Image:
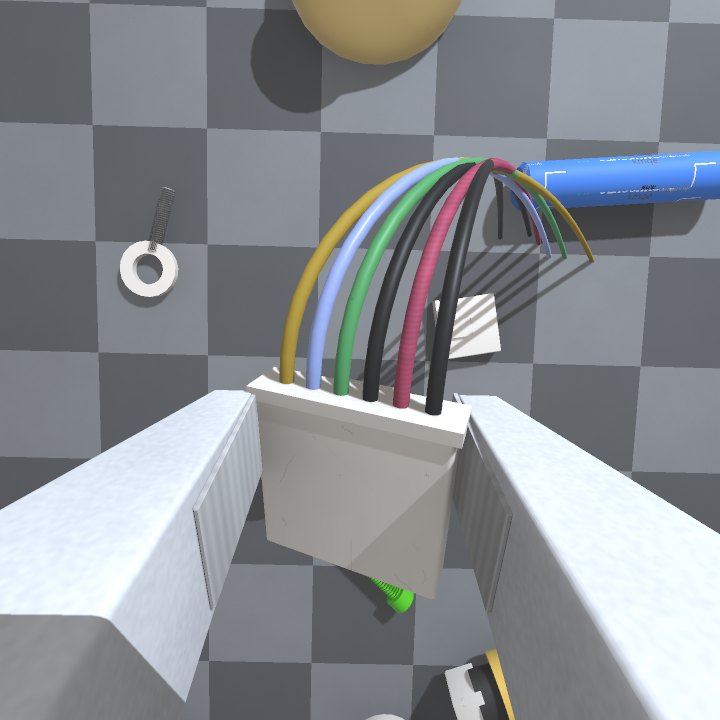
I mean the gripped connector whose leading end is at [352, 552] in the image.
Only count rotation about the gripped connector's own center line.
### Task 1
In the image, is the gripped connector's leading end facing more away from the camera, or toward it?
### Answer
Away
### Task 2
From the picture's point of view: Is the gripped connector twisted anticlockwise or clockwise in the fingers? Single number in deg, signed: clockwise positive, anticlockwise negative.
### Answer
22
